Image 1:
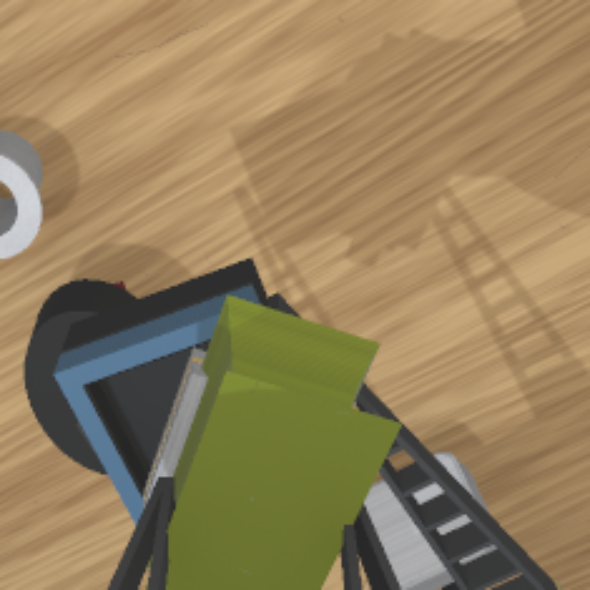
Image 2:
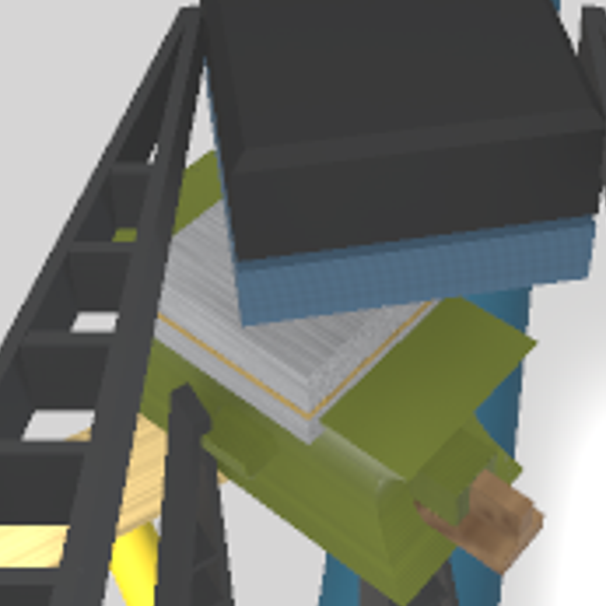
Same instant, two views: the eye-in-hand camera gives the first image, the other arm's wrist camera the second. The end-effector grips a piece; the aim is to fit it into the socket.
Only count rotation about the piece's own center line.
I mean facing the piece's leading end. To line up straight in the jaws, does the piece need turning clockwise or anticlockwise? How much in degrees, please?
Clockwise, 19 degrees

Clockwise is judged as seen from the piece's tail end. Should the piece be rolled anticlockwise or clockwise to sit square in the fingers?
Anticlockwise

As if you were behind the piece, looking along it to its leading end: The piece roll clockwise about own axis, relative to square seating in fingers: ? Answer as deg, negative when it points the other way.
19

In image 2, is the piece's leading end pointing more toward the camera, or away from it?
Toward
